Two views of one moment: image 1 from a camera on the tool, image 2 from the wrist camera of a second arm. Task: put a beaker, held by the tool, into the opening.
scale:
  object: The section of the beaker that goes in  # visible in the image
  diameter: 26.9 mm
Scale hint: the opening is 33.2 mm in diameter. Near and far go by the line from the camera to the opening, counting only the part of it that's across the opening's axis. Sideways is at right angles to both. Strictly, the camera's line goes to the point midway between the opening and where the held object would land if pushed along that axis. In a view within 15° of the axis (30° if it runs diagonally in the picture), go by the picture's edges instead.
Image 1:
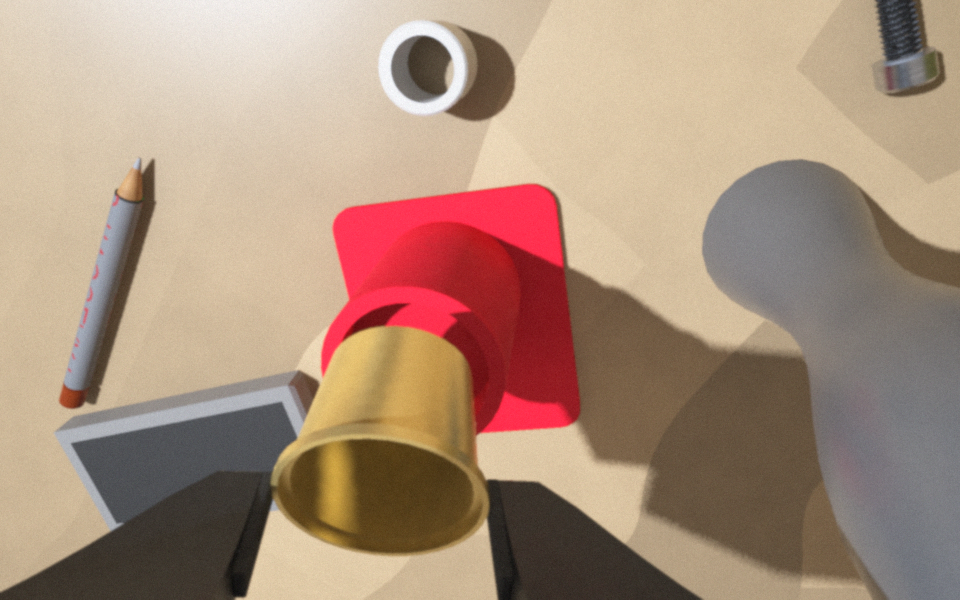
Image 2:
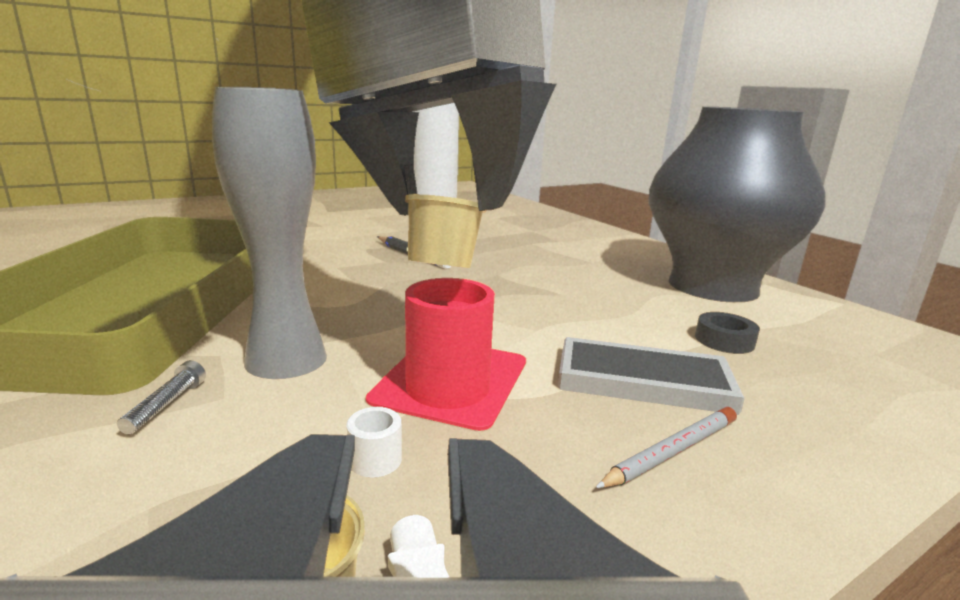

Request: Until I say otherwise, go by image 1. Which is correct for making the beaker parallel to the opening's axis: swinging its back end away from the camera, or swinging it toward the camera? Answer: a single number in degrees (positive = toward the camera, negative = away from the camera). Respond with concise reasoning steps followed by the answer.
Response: Leading end at [401, 377]
20 mm back along its center line: [386, 466]
If it were straight, that would be at [373, 437]
The difference has a component of 26.1 px away from the camera
At about 4.92 px/mm, that's 26.1 / 4.92 = 5.3 mm
Its back end leans asin(5.3 / 20) = 15° that way, so its leading end points toward the camera
Answer: +15
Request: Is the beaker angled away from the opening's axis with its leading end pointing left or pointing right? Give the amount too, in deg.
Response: 11 deg left
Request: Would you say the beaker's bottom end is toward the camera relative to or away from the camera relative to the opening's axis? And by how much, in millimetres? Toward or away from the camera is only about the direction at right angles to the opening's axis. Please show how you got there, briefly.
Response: Image 1: leading end at [401, 377], opening at [412, 374]
Image 2: leading end at [439, 264], opening at [450, 292]
Let g be the gap along the axis, d the offset away from image 1's camera, and s the offset to the right in image 1
s ≈ -1.7 mm
In image 1 it looks 1.4 mm out along the axis: 0.52 g + 0.85 d + 0.01 s = 1.4
In image 2 it looks 11.9 mm out along the axis: 0.93 g + 0.21 d + 0.29 s = 11.9
Solving: g = 15.0 mm, d = -7.5 mm
Answer: 7.5 mm toward
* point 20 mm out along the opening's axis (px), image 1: [389, 425]
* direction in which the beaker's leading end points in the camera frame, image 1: [0.04, -0.66, 0.75]
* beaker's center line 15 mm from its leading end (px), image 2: [443, 229]
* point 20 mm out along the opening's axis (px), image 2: [451, 249]
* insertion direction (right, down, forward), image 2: [-0.04, 0.93, 0.37]
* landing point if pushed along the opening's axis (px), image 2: [438, 296]
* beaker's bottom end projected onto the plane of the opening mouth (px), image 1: [417, 342]
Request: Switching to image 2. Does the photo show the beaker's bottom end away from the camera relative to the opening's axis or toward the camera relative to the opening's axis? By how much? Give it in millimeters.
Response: 5.8 mm toward
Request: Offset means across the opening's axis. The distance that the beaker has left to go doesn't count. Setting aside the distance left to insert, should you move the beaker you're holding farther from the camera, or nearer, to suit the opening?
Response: Farther
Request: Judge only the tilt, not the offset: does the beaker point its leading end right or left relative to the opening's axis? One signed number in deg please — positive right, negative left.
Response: -6
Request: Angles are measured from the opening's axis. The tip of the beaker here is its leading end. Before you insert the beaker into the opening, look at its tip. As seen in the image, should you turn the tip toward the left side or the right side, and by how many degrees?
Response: The right side, 6 degrees
